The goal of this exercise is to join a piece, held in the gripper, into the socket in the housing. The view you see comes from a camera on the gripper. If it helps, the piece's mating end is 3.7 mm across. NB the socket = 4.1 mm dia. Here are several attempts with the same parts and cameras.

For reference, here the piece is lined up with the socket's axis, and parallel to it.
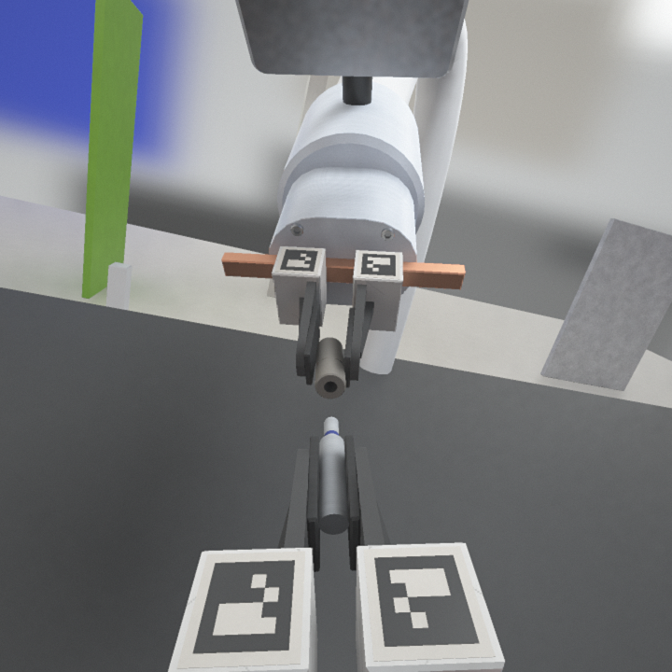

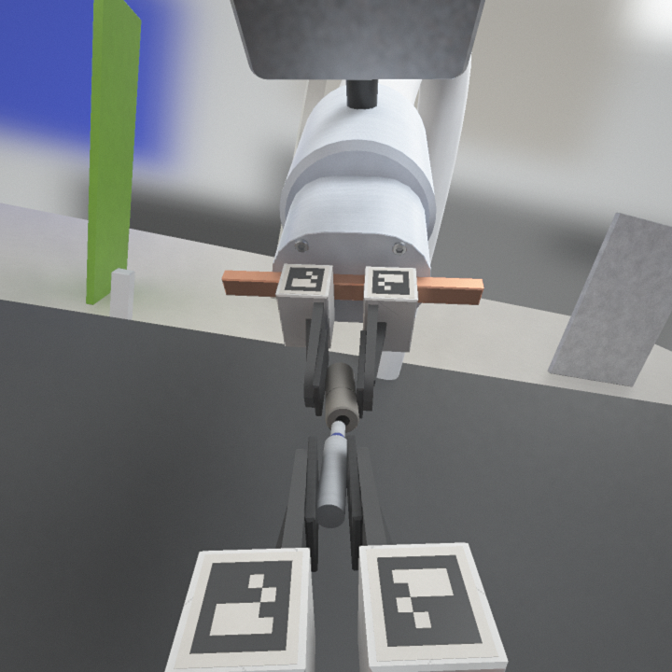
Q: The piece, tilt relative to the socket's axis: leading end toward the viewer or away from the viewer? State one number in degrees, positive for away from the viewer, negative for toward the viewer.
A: 7
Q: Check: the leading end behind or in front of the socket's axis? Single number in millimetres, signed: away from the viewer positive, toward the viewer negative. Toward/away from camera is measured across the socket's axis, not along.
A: -0.7
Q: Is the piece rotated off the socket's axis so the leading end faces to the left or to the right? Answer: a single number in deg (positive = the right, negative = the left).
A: 5
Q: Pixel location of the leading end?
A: (338, 426)

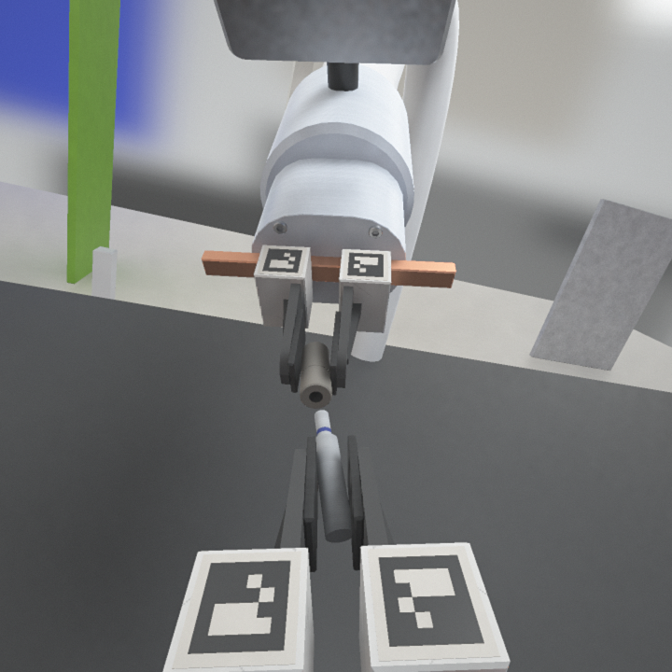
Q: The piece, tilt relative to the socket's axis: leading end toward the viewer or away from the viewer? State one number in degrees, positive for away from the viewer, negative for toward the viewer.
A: -11
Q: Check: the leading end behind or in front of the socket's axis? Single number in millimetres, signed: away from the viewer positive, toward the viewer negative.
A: -3.3
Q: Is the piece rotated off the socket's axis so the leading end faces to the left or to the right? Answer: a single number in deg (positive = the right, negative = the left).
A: -6
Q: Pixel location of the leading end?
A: (321, 414)

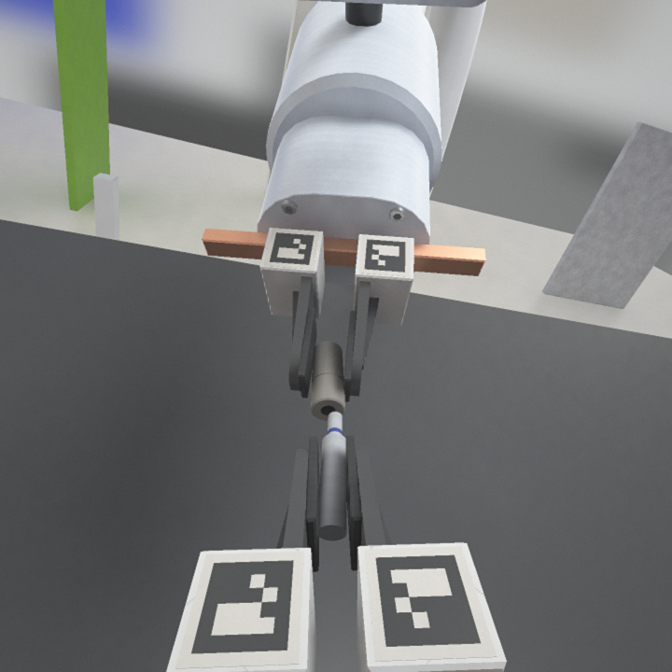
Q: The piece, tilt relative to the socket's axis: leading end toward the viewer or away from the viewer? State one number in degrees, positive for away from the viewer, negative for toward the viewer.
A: 3
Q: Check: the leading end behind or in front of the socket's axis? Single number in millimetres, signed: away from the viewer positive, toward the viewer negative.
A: -0.8
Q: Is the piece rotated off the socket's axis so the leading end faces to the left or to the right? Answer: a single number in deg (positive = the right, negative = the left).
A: 2
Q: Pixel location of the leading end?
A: (335, 416)
